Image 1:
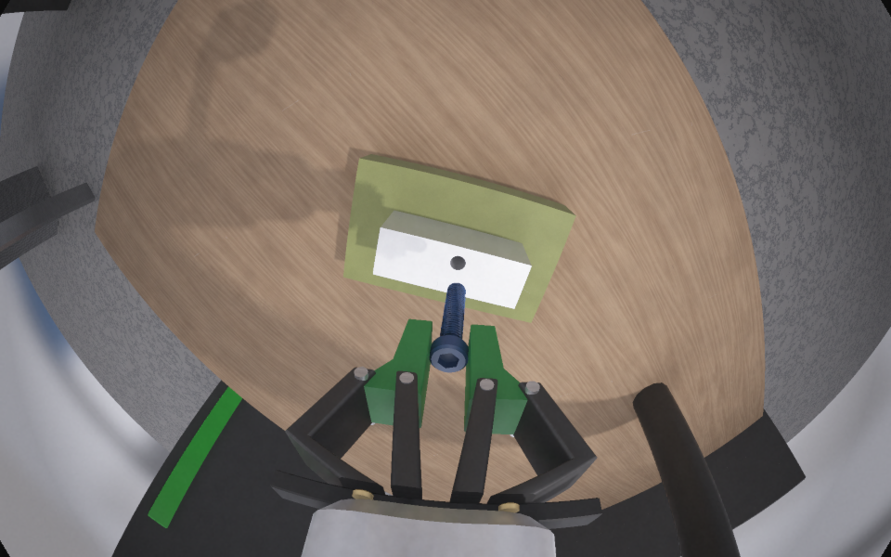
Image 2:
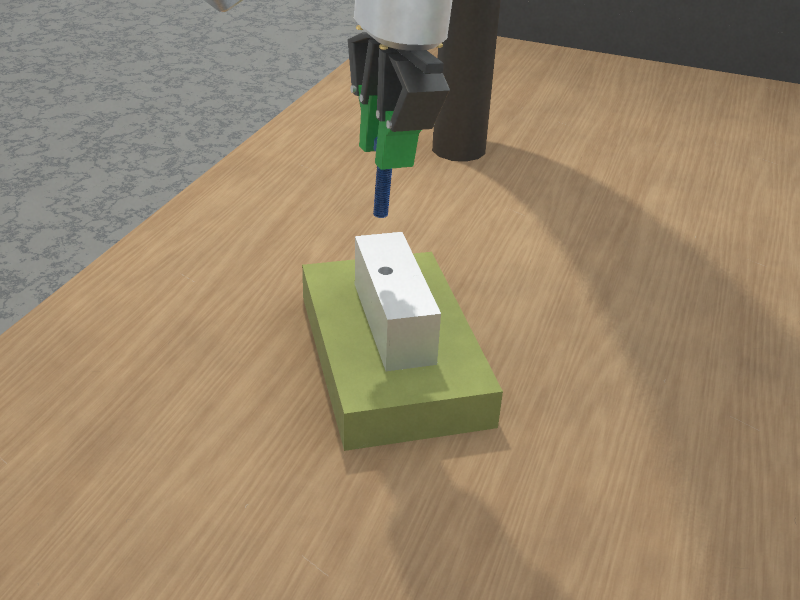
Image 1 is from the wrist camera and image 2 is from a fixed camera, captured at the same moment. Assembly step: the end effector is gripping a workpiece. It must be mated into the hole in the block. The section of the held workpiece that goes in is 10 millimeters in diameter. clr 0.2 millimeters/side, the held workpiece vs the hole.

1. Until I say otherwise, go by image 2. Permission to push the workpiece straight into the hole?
Not yet. Swing the workpiece's tail end 3° left, pivoting on its tip. Shift the workpiece 4.4 mm right and 1.8 mm to the far side. Then guide it straight in.
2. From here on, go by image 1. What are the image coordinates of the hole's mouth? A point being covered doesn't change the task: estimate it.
[457, 263]
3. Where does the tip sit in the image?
[456, 290]
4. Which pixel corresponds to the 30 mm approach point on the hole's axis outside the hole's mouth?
[456, 284]
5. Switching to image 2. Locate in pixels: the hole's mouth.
[385, 270]
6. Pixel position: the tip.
[380, 214]
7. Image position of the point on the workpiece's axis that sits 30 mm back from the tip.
[384, 173]
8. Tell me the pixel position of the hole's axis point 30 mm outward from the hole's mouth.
[386, 232]
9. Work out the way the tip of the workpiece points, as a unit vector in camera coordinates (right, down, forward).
[-0.09, 0.81, 0.58]
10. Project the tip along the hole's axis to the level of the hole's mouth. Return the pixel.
[379, 272]
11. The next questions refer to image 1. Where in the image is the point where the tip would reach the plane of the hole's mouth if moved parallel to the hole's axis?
[458, 256]
